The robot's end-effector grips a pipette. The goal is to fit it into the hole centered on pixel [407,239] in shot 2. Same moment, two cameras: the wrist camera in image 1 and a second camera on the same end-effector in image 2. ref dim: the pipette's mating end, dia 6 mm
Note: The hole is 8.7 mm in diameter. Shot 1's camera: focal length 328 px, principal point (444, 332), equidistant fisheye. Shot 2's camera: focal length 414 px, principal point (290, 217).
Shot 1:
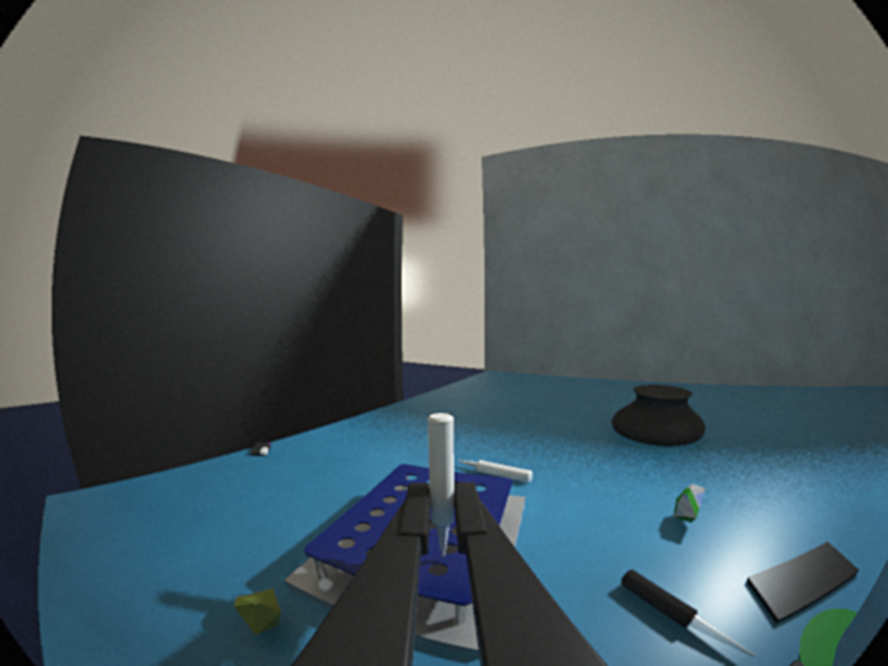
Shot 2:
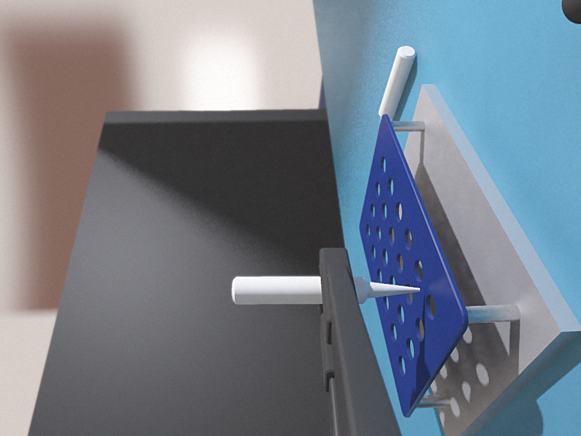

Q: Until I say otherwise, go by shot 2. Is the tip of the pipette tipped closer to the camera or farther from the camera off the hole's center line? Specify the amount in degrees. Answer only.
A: 4° closer
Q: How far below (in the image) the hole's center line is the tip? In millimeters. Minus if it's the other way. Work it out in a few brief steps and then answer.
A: Tip at (419, 289), hole at (407, 239)
Gap along the axis ≈ 1.8 mm
Pushed straight in, it lands at (424, 289)
Its miss has a component of 50.8 px down in the image
Scale that way ≈ 2.7 px/mm
Offset = 50.8 / 2.7 = 18.8 mm
Answer: 18.8
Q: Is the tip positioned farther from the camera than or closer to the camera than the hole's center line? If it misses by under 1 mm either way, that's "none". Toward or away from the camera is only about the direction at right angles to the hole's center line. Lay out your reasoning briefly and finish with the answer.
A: Shot 2: tip at (419, 289), hole at (407, 239)
Shot 1: tip at (443, 556), hole at (458, 529)
Let g be the gap along the axis, d the offset away from shot 2's camera, and s the offset downward in shot 2
s ≈ 18.9 mm
In shot 2 it looks -3.3 mm out along the axis: 0.95 g + 0.32 d - 0.02 s = -3.3
In shot 1 it looks -6.4 mm across the axis (right is positive): -0.6 d - 0.8 s = -6.4
Solving: g = 1.8 mm, d = -14.5 mm
Answer: Closer
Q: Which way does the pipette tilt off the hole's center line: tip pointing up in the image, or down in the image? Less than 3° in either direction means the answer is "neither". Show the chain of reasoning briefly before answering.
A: Tip at (419, 289)
50 mm back along its center line: (278, 290)
If it were straight, that would be at (278, 295)
The difference has a component of 4.2 px up in the image
At about 2.89 px/mm, that's 4.2 / 2.89 = 1.5 mm
Its tail end leans asin(1.5 / 50) = 2° that way, so its tip points down in the image
Answer: neither
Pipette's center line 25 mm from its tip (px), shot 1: (442, 510)
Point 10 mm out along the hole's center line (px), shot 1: (458, 514)
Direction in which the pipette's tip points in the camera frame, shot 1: [0.02, 1.00, -0.02]
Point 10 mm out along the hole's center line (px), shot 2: (382, 240)
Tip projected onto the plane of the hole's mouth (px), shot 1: (443, 559)
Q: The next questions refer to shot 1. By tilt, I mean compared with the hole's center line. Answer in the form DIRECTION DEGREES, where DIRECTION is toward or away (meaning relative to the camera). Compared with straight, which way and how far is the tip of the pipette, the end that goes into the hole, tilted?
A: toward 4
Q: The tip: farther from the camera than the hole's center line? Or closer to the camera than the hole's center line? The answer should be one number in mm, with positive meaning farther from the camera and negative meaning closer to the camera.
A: -22.6
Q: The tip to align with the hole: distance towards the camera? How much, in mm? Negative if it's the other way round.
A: -22.6
